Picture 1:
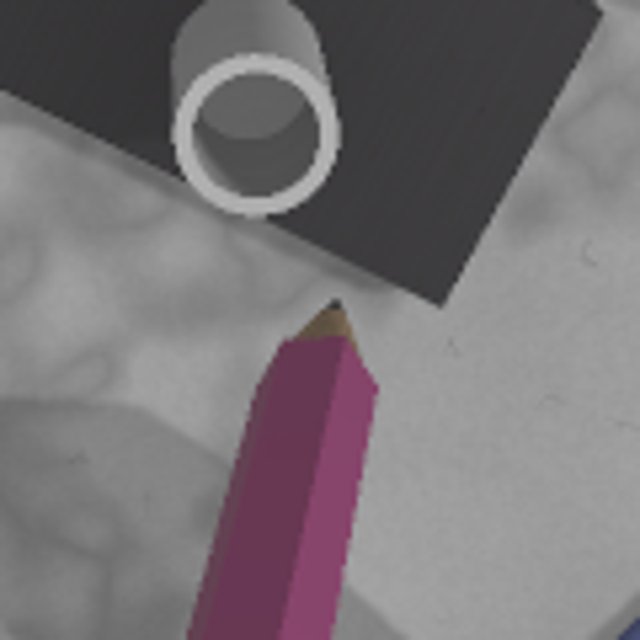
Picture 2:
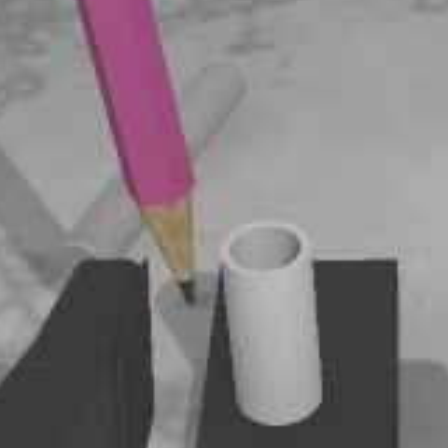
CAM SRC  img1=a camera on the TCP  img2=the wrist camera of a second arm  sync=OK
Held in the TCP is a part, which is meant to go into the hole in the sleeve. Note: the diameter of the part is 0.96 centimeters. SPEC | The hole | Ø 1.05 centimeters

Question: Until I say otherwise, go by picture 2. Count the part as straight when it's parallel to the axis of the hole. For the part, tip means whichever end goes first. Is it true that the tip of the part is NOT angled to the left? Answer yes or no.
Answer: yes
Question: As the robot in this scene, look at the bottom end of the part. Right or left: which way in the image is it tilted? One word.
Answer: right
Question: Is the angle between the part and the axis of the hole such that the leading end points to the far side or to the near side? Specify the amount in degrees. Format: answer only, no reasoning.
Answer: 5.7° to the near side
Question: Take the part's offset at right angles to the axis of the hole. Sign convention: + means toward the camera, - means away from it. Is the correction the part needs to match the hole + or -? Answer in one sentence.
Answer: The correction is -.
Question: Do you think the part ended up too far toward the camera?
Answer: Yes
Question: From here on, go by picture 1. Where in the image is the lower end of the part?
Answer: (336, 304)
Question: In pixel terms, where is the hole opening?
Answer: (256, 135)
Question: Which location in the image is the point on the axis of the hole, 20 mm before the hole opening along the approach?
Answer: (264, 192)
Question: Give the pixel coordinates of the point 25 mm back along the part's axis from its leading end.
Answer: (311, 413)
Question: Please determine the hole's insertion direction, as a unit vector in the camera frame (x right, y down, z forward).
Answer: [0.00, -0.27, 0.96]
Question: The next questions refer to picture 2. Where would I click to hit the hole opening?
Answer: (265, 248)
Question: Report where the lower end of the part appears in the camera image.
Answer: (191, 303)
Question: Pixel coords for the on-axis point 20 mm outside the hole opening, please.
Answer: (255, 137)
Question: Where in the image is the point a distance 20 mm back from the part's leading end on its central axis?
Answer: (161, 185)
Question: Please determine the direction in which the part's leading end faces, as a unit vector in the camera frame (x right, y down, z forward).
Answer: [0.17, 0.86, 0.48]
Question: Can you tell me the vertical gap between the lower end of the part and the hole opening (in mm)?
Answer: 0.2
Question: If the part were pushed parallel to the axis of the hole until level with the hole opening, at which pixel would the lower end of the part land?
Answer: (191, 304)
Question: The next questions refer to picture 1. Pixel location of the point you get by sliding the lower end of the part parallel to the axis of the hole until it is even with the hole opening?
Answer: (336, 304)
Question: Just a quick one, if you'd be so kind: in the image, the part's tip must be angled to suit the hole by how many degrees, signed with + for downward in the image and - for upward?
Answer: +4.0°
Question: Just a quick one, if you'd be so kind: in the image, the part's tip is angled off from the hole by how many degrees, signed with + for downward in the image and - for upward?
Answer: -4.0°
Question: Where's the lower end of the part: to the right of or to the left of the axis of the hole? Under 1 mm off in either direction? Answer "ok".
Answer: right
